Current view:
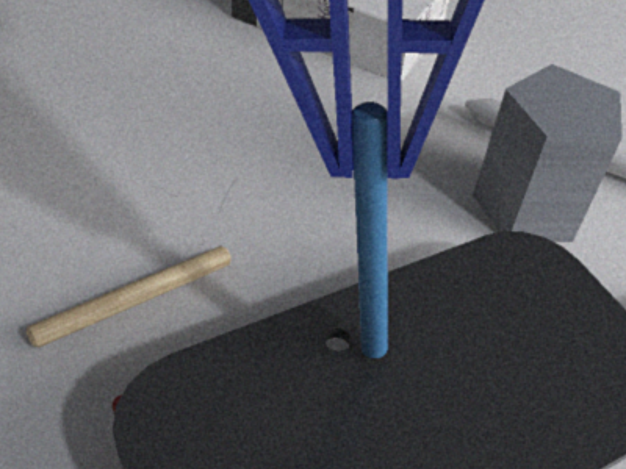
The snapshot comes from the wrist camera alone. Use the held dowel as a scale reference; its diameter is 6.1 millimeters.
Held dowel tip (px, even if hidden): [374, 349]
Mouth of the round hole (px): [337, 339]
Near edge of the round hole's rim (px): [335, 350]
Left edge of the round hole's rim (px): [324, 337]
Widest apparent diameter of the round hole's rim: 27 px
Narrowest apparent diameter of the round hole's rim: 22 px
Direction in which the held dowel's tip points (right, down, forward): [0.00, 0.64, 0.77]
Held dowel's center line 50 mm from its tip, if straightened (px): [408, 192]
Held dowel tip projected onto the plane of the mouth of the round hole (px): [373, 355]
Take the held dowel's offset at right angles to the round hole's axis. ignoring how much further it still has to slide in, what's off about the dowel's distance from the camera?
it's too close
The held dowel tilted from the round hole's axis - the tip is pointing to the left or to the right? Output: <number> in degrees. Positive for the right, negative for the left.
8
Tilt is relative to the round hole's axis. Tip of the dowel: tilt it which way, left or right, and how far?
8° to the left
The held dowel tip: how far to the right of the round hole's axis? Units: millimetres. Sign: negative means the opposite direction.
8.8
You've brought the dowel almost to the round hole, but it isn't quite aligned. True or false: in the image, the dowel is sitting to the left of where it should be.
False
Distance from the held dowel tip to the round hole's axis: 9.2 mm
